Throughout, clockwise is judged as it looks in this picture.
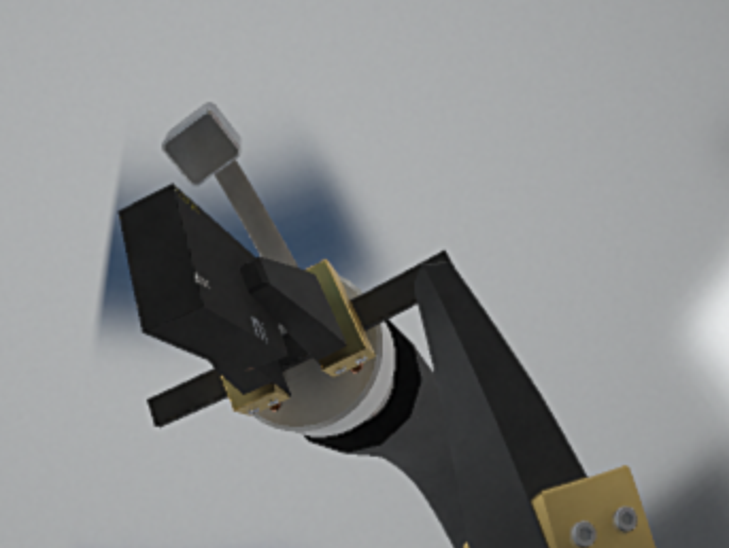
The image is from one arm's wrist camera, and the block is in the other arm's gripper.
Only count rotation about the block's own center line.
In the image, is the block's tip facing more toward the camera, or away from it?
toward
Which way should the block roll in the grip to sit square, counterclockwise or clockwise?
counterclockwise
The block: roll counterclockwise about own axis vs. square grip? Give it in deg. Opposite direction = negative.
-5
